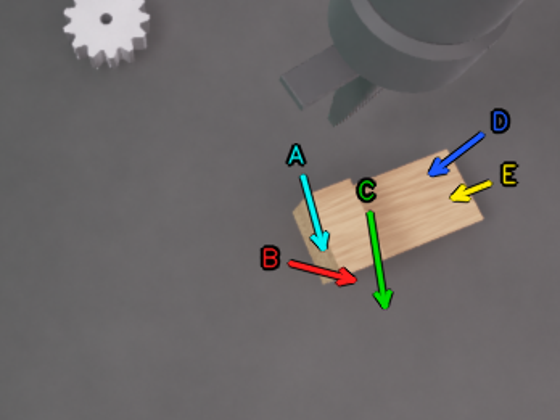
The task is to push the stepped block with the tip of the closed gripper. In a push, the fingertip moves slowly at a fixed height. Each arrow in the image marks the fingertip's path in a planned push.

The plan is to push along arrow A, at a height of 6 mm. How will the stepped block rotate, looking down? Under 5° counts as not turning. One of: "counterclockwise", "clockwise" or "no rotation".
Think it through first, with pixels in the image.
The push goes from (303, 176) to (323, 247).
In the image, it goes mostly down.
The center of mass is at (371, 220). Projected to the push's height, it's at (366, 223).
The push's line passes left of the center of mass.
Pushing down, left of the center of mass, turns it counterclockwise.
Answer: counterclockwise
